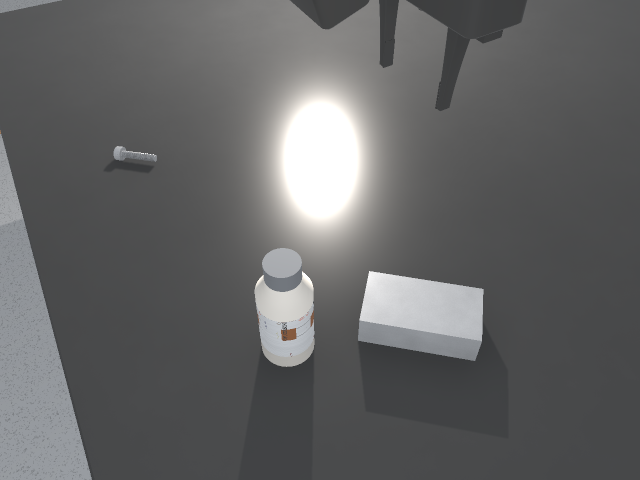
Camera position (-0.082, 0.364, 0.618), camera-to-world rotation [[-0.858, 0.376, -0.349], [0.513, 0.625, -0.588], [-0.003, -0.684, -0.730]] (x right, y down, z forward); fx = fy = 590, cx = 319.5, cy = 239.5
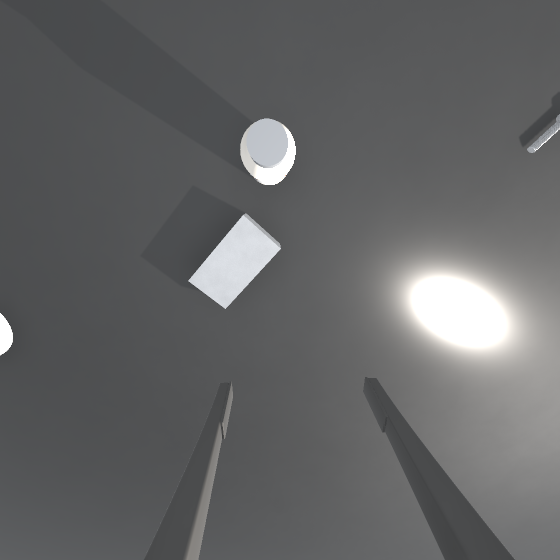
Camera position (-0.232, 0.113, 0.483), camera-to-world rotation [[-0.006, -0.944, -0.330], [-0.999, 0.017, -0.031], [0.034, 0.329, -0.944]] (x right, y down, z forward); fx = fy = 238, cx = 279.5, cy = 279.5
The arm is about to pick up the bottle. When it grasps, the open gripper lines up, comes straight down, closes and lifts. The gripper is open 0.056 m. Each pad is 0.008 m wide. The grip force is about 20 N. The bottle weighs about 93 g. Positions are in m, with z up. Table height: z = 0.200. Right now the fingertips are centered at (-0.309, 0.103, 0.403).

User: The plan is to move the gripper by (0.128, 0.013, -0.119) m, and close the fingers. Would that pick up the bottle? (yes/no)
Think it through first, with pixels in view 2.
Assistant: Open fingertips: (227, 120) and (305, 120)
Their height above the table: 0.084 m
Way in: clear.
The fingers overlap it by 0.019 m from their tips.
They meet a corner or a slope.
That's too steep for friction to hold.
Answer: no

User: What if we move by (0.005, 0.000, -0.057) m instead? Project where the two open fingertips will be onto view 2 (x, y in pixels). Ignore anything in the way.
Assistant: (245, 315) and (332, 313)

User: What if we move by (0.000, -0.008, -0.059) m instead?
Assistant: (258, 319) and (342, 317)

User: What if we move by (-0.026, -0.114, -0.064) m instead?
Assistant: (406, 345) and (481, 343)

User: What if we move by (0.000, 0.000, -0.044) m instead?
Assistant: (243, 332) and (336, 330)

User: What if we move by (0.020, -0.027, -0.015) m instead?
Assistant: (293, 326) and (414, 323)

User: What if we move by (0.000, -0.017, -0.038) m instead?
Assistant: (272, 337) and (368, 335)

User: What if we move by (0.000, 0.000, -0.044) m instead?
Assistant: (243, 332) and (336, 329)

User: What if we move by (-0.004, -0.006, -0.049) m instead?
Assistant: (254, 333) and (343, 330)
